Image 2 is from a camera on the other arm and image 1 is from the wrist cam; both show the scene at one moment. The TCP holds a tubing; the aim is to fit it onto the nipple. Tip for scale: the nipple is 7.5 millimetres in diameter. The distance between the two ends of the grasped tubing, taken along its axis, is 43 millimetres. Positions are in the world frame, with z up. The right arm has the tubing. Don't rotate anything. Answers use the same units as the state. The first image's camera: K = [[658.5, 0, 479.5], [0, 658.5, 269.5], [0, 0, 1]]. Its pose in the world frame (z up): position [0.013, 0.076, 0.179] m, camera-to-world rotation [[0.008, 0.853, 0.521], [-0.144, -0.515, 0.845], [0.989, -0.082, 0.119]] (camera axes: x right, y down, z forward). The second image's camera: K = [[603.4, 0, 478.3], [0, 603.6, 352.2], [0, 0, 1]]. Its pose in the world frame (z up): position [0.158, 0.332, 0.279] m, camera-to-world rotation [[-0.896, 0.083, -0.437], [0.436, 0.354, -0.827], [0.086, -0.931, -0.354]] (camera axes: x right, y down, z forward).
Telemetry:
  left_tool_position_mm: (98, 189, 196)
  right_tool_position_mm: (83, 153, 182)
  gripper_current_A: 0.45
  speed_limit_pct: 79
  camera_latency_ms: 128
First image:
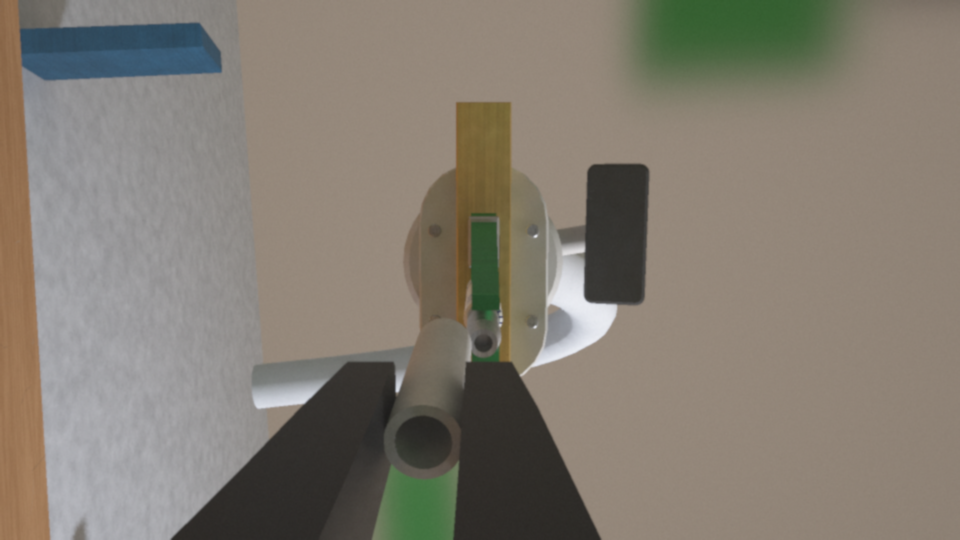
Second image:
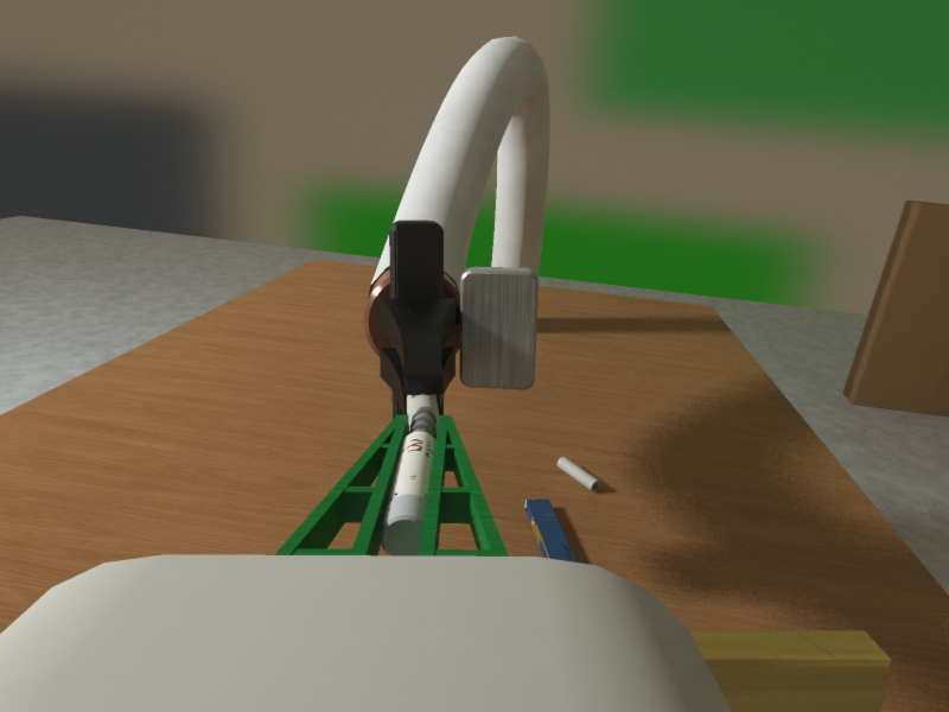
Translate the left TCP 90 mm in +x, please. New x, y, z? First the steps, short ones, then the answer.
Now at (98, 189, 196)
Move by (90, 0, 0)
x: 98 + 90 = 188
y: 189 + 0 = 189
z: 196 + 0 = 196
So: (188, 189, 196)
